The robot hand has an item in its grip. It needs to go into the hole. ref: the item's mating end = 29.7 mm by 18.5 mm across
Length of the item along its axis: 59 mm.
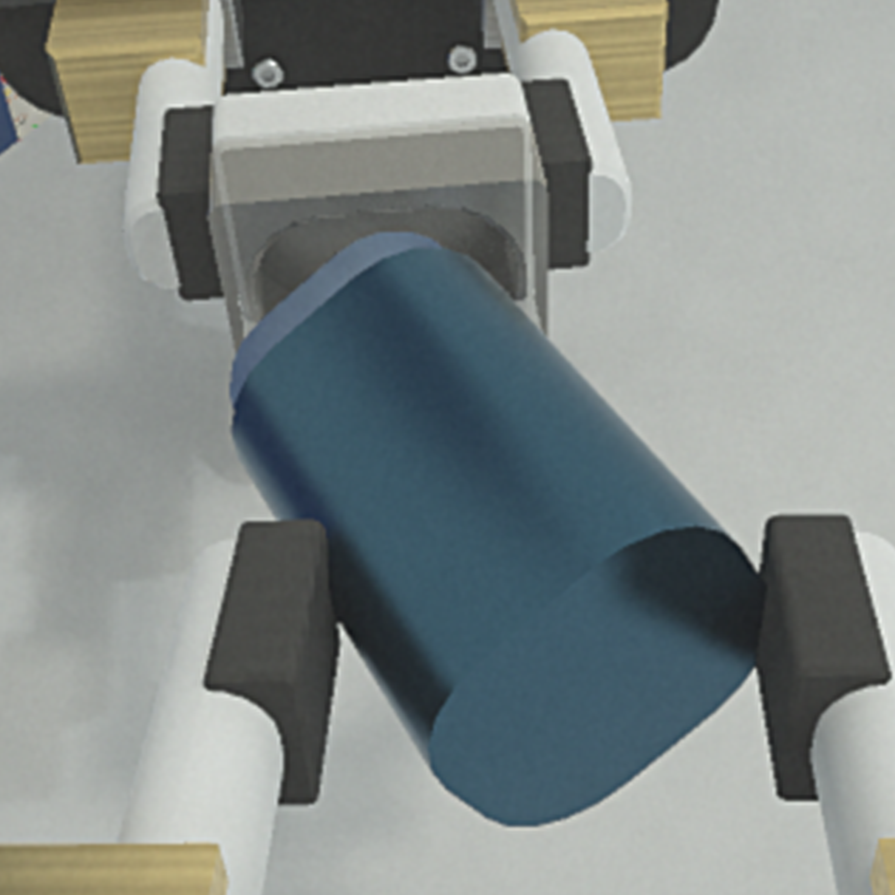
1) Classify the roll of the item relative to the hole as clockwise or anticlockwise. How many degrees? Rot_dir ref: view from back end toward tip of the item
28° anticlockwise

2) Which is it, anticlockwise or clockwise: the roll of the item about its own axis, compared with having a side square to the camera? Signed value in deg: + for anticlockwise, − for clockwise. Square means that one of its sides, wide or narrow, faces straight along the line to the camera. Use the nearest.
4

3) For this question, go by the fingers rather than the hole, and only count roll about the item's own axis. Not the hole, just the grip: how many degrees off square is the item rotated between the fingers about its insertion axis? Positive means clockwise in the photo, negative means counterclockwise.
-28°

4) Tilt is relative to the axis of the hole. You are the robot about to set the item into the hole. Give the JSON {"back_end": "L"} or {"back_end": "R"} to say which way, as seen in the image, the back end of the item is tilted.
{"back_end": "R"}

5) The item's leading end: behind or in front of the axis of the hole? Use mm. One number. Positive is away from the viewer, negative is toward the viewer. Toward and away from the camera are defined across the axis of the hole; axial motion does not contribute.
-0.1
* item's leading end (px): (342, 336)
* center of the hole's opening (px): (388, 292)
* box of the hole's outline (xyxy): [254, 214, 519, 365]
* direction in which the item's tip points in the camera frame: [-0.47, -0.64, 0.60]
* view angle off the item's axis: 40°
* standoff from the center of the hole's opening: 7.9 mm
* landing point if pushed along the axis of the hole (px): (339, 294)
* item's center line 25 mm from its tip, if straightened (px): (351, 485)
